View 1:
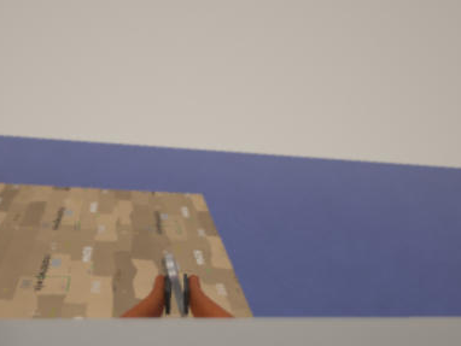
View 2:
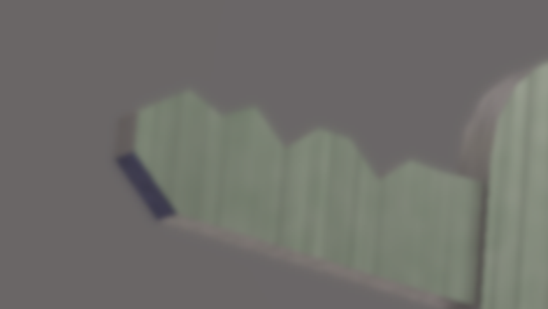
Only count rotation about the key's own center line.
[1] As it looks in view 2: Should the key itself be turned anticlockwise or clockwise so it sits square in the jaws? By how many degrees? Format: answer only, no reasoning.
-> anticlockwise, 15°
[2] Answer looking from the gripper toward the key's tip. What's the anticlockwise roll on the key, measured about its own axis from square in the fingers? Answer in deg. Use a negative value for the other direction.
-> 15
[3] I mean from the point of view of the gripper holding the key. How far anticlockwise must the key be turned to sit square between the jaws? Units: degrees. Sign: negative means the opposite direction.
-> -15
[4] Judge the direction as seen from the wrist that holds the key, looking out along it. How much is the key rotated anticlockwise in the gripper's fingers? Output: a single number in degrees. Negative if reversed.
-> 15
